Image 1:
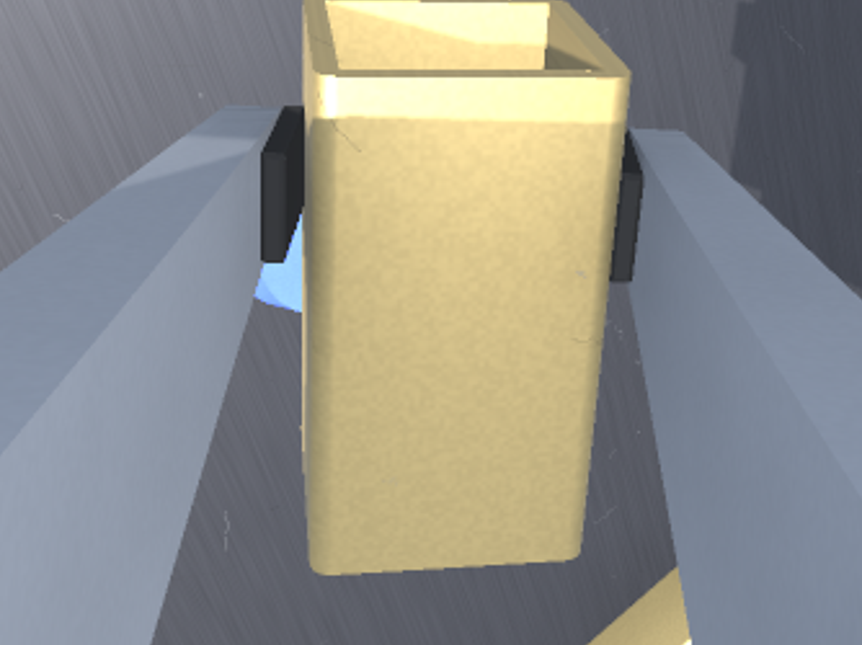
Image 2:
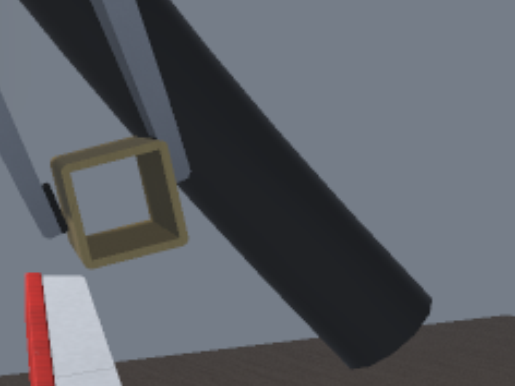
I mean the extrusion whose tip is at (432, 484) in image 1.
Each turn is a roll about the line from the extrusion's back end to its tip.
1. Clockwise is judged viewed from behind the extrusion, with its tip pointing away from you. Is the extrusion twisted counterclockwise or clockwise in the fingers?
counterclockwise

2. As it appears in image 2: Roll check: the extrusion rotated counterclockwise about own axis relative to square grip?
no
